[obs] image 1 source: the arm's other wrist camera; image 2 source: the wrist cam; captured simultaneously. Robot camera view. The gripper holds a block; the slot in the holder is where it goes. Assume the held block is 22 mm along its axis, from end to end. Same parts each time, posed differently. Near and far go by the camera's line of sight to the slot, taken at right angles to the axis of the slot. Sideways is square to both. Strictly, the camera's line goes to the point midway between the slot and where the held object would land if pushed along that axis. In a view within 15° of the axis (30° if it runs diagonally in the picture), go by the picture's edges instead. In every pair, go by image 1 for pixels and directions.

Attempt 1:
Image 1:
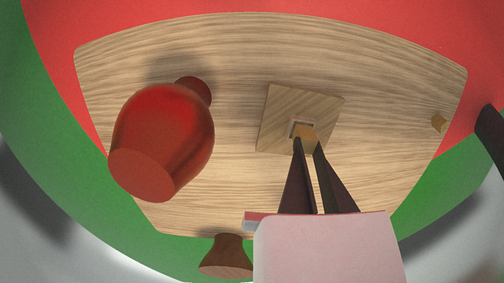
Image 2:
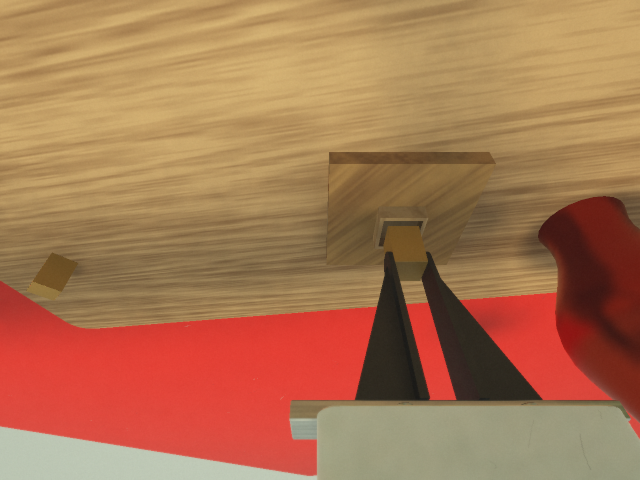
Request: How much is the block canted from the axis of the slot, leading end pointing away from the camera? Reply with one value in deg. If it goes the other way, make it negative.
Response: 0.0

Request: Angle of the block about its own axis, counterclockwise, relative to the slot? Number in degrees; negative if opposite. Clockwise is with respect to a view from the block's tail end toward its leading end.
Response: 0.0

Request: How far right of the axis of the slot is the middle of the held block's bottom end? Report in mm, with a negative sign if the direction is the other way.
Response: 0.0

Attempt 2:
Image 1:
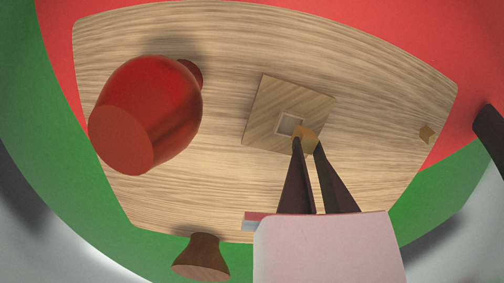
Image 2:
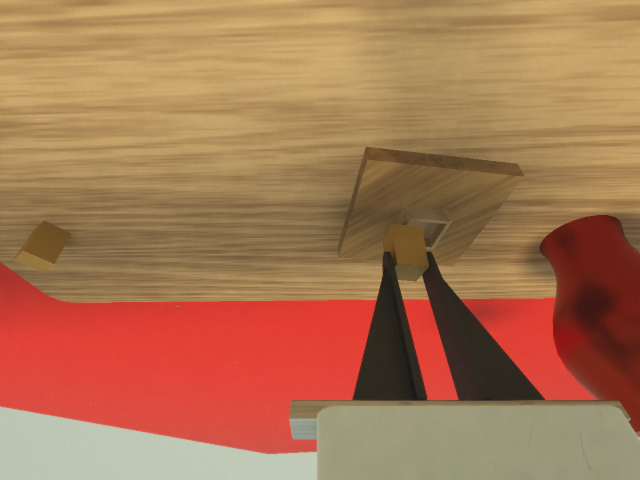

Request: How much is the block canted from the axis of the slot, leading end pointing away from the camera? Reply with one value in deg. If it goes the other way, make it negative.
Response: 3.5

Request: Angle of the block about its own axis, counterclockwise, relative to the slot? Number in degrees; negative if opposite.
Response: -1.1

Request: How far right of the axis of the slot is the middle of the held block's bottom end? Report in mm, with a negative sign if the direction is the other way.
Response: 6.6
